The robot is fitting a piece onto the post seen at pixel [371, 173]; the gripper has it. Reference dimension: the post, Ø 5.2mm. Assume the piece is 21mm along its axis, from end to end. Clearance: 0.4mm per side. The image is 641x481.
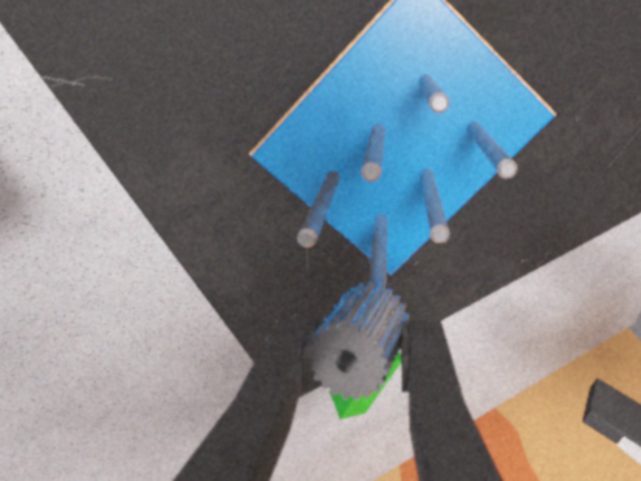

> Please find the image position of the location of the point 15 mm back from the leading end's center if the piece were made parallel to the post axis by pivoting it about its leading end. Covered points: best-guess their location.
[371, 351]

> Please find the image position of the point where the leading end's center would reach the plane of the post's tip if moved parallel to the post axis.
[374, 305]

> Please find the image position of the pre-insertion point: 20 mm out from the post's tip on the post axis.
[367, 197]

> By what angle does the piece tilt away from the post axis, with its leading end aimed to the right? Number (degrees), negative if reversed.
+15

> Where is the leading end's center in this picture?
[374, 316]

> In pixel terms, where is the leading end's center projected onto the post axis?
[370, 179]

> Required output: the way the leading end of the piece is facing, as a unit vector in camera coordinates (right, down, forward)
[0.23, -0.18, 0.96]

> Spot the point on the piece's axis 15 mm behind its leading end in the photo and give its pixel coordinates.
[354, 347]

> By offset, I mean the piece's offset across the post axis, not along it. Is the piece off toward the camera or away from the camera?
away from the camera

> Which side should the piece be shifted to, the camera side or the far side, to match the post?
The camera side, 38.0 mm.

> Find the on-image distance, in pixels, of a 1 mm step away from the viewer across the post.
3.7

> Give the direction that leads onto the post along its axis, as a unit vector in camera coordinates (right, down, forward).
[-0.04, -0.23, 0.97]

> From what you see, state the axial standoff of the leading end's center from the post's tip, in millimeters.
5.7
